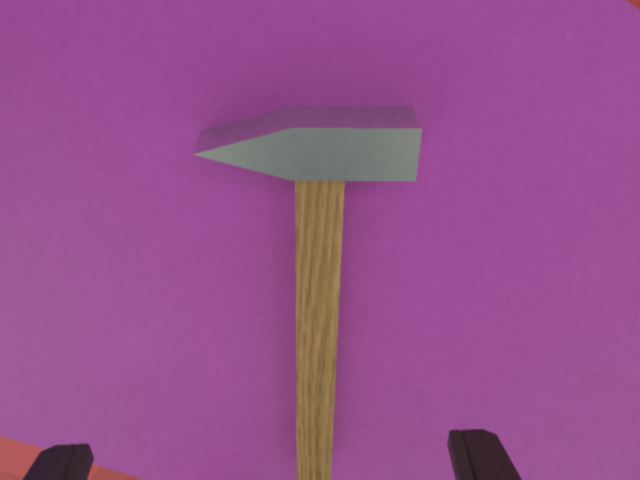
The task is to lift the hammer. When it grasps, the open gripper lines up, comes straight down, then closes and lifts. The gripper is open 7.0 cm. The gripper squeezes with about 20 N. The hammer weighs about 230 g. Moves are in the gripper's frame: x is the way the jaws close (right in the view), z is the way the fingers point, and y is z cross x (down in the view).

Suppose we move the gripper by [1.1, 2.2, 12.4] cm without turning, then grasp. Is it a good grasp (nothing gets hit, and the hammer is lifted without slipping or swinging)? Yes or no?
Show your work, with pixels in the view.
Open fingertips: [226, 212] and [406, 206]
Their height above the table: 1.0 cm
Way in: clear.
The fingers overlap it by 0.5 cm from their tips.
Width at the pads: 1.7 cm
Once gripped, the pads press on it head-on.
Weight: about 230 g
Center of mass: [325, 177], 1.4 cm horizontally from the middle of where it's gripped
The pads can hold that.
Answer: Yes

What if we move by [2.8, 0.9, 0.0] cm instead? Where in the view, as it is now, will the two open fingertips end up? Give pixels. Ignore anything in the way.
[238, 471] and [577, 458]
